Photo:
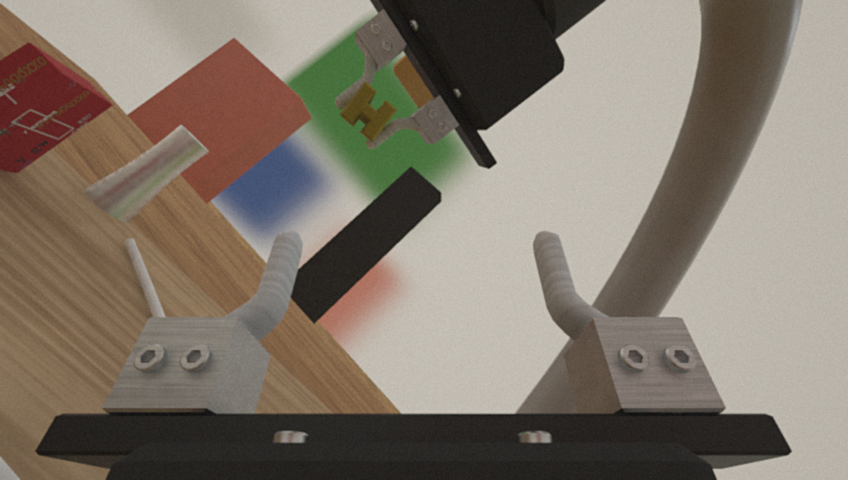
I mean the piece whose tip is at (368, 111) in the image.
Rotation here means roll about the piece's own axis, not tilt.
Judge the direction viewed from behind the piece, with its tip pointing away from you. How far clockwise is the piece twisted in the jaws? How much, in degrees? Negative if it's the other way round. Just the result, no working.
14

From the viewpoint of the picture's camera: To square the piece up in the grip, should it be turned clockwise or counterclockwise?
Clockwise

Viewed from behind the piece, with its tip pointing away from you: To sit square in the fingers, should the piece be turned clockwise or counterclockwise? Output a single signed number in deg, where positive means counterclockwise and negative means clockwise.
14

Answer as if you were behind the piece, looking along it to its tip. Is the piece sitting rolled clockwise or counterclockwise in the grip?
Clockwise
